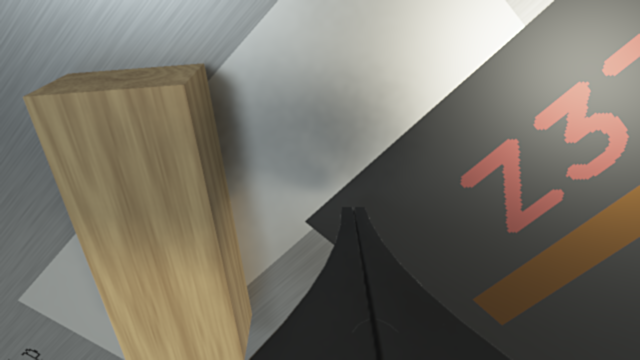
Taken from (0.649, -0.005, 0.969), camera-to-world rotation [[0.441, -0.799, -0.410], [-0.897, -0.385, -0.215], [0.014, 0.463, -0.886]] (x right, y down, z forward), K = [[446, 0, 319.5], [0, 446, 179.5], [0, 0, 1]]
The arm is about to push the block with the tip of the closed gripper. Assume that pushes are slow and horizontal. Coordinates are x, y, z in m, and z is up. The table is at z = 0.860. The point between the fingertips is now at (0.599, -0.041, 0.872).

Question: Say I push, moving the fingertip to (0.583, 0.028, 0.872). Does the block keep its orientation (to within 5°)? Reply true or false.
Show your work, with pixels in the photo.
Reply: The push goes from (352, 214) to (67, 158).
In the photo, it goes mostly left.
The center of mass is at (163, 230). Projected to the push's height, it's at (160, 235).
The push's line passes above the center of mass.
Pushing left, above the center of mass, turns it counterclockwise.
Answer: false
